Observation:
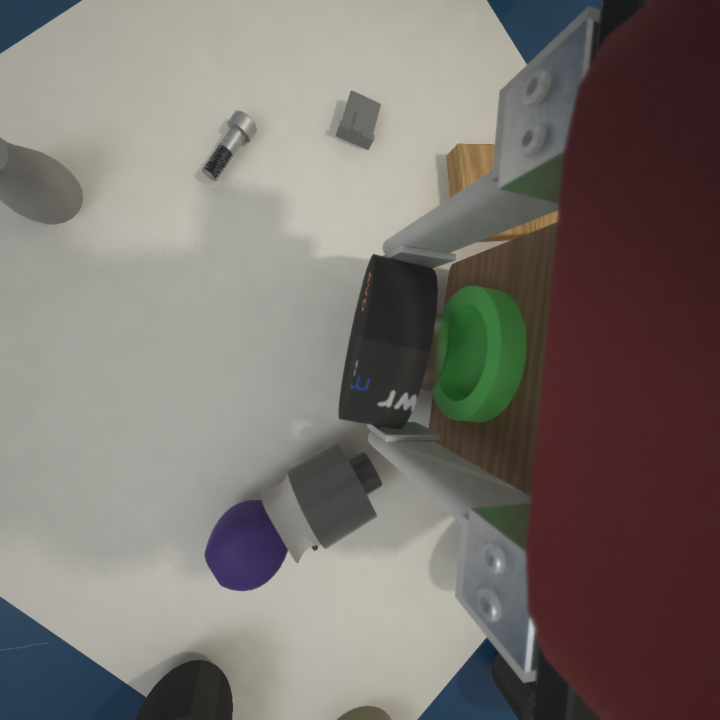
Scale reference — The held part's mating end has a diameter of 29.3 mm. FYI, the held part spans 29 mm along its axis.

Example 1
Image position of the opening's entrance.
(458, 352)

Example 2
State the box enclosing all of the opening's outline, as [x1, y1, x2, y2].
[436, 304, 487, 401]

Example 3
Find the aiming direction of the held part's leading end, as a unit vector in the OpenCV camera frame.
[0.97, 0.20, 0.15]

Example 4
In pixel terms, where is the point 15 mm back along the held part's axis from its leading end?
(393, 344)

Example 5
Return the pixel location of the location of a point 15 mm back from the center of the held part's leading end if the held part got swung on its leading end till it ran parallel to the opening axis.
(394, 348)

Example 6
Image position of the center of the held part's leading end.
(433, 353)

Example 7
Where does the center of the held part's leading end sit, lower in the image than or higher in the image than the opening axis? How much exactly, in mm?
Lower, 1.3 mm

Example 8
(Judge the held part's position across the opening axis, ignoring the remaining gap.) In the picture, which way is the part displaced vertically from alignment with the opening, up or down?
Down

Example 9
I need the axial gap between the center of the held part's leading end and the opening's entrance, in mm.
6.2 mm

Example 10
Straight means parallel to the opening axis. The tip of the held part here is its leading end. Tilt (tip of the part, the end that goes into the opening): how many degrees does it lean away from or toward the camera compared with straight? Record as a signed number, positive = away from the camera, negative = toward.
-6°

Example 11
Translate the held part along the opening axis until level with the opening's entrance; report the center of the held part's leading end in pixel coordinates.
(448, 355)

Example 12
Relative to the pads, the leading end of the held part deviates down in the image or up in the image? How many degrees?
Down, 7 degrees

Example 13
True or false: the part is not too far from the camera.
False

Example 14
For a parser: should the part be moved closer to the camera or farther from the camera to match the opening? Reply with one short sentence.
It should be moved closer to the camera.

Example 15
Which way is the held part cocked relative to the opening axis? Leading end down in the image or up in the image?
Down

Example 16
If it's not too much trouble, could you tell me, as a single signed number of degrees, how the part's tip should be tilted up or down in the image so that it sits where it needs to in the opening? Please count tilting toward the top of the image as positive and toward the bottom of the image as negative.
+4°
